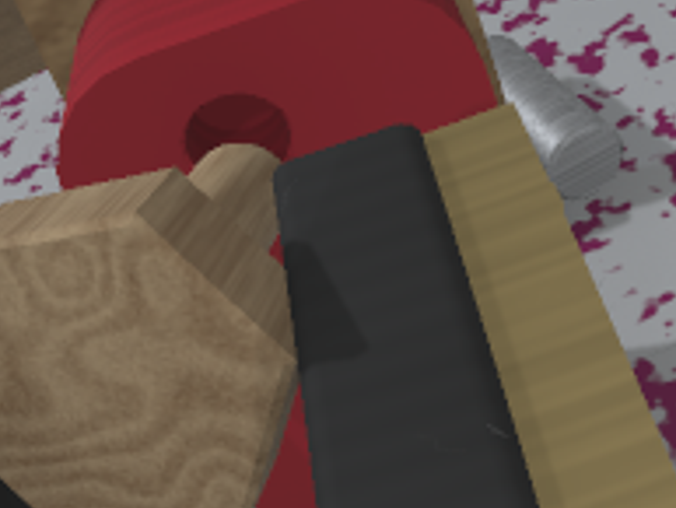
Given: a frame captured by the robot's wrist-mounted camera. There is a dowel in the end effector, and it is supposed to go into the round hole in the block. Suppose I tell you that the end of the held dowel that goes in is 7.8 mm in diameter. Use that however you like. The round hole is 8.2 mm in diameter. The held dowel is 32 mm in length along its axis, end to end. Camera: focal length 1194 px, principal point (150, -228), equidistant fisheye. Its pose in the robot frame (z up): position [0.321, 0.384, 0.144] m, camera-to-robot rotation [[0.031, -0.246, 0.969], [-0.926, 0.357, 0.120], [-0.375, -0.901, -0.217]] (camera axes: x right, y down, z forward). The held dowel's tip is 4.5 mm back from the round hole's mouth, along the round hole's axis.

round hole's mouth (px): (237, 142)
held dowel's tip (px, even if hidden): (245, 186)
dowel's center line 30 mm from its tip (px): (106, 378)
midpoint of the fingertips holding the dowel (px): (150, 299)
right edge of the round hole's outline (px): (290, 137)
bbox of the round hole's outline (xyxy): [184, 96, 290, 185]
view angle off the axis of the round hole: 32 degrees
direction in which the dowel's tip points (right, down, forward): [0.31, -0.02, 0.95]
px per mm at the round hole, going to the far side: 10.8
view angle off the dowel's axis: 25 degrees
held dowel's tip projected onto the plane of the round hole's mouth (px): (243, 154)
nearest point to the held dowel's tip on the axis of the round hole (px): (239, 174)
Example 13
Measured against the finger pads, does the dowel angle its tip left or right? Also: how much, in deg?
right, 11 degrees
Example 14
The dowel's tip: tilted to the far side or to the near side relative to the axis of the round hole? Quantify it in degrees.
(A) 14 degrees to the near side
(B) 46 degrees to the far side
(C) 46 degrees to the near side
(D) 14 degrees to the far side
D
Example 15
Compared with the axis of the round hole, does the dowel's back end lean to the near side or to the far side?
near side
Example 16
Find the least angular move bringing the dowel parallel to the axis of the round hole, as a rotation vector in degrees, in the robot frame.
[0, -18, 11]
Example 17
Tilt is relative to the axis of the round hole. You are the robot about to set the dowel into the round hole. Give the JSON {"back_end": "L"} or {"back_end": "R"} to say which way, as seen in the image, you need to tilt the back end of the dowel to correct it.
{"back_end": "R"}
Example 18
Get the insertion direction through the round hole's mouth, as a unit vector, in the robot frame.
[1.00, 0.00, 0.00]
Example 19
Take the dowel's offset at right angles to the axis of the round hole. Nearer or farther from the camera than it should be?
farther
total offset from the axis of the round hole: 1 mm
